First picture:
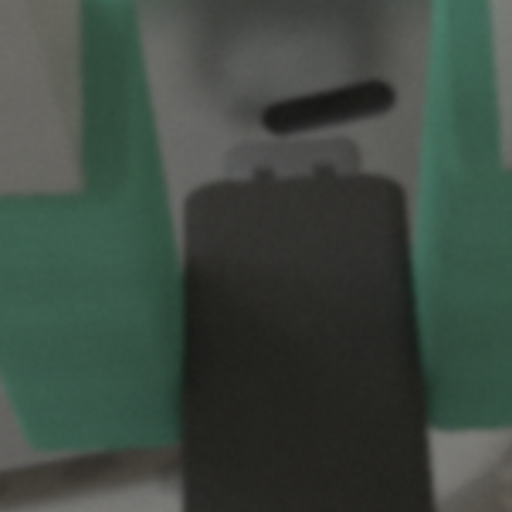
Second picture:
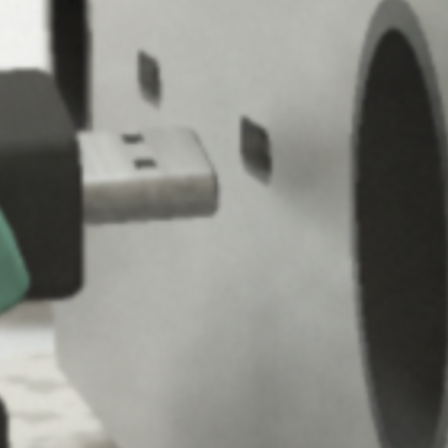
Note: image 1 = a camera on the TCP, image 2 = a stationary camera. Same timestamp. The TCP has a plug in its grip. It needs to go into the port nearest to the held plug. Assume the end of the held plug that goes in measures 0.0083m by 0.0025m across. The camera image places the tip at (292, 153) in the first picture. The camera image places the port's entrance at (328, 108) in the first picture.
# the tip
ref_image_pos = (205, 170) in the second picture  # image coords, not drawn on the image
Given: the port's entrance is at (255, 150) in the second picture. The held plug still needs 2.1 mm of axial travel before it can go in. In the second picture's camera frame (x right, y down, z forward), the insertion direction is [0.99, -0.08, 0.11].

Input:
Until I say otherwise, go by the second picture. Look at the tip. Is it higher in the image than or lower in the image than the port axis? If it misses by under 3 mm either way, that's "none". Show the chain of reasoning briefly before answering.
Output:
Tip at (205, 170), port at (255, 150)
Gap along the axis ≈ 2.1 mm
Pushed straight in, it lands at (246, 168)
Its miss has a component of 16.7 px toward the bottom of the picture
Scale that way ≈ 20.56 px/mm
Offset = 16.7 / 20.56 = 0.8 mm
Answer: none
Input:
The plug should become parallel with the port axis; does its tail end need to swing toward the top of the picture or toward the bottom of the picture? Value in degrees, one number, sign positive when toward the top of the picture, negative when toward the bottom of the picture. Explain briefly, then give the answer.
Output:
Tip at (205, 170)
10 mm back along its center line: (5, 184)
If it were straight, that would be at (5, 182)
The difference has a component of 2.5 px toward the bottom of the picture
At about 20.54 px/mm, that's 2.5 / 20.54 = 0.1 mm
Its tail end leans asin(0.1 / 10) = 1° that way, so its tip points toward the top of the picture
Answer: 1
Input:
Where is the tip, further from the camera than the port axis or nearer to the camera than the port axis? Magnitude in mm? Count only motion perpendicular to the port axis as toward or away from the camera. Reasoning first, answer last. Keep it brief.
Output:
The second picture: tip at (205, 170), port at (255, 150)
The first picture: tip at (292, 153), port at (328, 108)
Let g be the gap along the axis, d the offset away from the second picture's camera, and s the offset downward in the second picture
s ≈ 0.8 mm
In the second picture it looks 2.5 mm out along the axis: 0.98 g + 0.18 d = 2.5
In the first picture it looks -2.4 mm across the axis (right is positive): -0.95 d + 0.33 s = -2.4
Solving: g = 2.0 mm, d = 2.8 mm
Answer: Further, 2.8 mm
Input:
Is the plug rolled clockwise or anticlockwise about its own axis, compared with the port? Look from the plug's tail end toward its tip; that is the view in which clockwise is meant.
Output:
Clockwise
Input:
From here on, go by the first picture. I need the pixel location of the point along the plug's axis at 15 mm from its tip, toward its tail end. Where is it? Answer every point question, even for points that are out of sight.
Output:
(300, 320)
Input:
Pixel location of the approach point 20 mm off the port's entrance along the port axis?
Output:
(341, 328)
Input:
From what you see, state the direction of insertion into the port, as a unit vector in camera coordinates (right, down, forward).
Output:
[-0.02, -0.70, 0.71]
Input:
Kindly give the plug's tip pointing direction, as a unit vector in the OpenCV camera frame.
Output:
[-0.03, -0.71, 0.70]
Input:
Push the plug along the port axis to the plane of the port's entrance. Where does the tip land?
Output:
(291, 132)
